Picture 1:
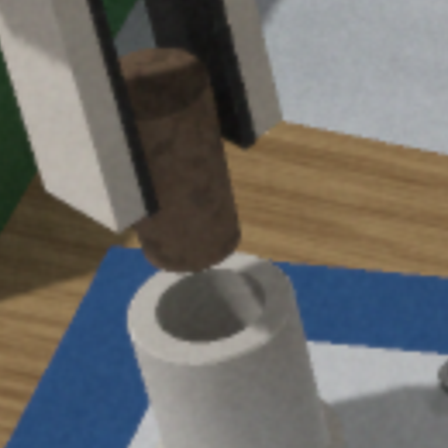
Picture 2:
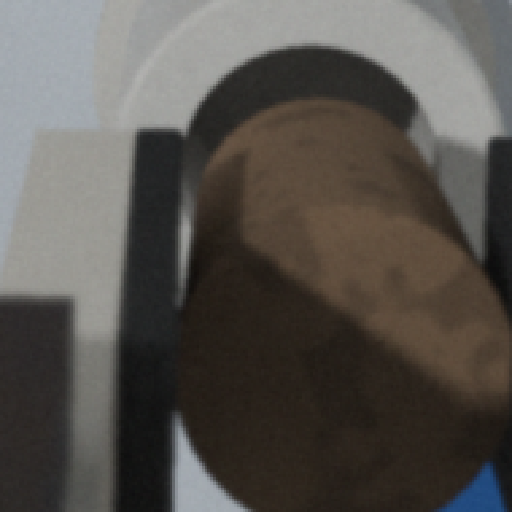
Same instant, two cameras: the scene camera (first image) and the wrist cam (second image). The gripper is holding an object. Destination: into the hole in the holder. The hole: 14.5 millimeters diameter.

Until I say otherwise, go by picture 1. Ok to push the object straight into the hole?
Yes. It's lined up and straight, so slide it straight in.
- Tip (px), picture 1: [191, 240]
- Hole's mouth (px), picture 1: [210, 305]
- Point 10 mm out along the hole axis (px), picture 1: [194, 246]
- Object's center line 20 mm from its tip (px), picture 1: [158, 116]
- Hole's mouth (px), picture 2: [309, 174]
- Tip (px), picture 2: [318, 220]
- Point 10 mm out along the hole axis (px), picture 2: [317, 221]
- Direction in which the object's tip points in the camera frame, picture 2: [0.00, -0.09, 1.00]
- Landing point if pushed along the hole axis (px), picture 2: [309, 169]
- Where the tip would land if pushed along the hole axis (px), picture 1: [208, 304]
